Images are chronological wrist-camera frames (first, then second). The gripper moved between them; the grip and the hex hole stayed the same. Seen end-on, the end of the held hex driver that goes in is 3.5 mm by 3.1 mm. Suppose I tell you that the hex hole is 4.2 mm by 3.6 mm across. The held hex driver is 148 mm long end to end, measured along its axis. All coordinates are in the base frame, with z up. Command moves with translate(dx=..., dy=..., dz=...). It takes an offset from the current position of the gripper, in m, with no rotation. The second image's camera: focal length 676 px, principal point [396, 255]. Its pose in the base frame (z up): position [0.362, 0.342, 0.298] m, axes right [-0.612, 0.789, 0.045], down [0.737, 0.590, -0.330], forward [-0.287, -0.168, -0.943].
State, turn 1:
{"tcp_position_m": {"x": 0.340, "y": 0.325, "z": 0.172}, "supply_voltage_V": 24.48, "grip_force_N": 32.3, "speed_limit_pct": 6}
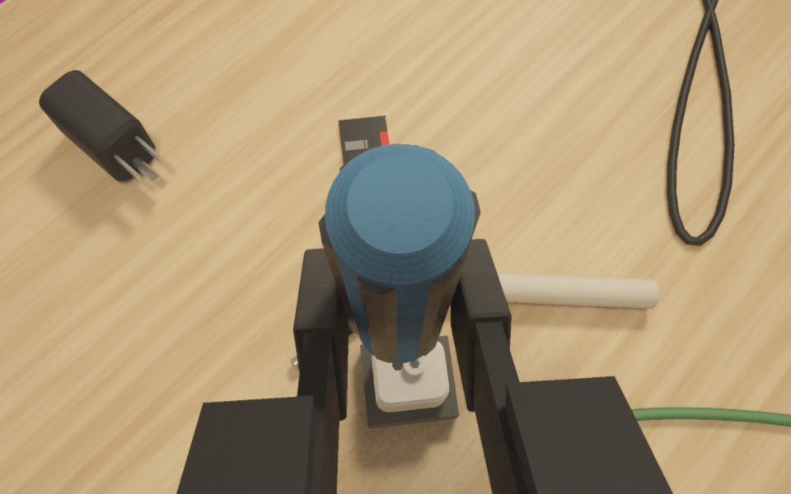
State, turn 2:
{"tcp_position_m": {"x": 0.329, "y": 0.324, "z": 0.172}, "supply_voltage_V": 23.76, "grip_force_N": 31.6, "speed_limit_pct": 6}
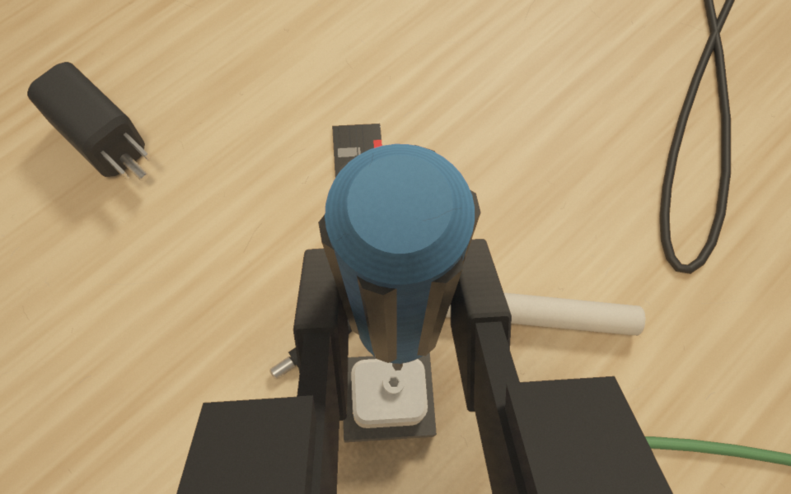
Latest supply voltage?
23.76 V
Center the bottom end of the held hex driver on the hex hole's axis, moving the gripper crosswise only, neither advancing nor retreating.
translate(dx=-0.001, dy=0.000, dz=0.000)
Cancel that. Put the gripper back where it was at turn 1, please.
translate(dx=0.011, dy=0.001, dz=0.000)
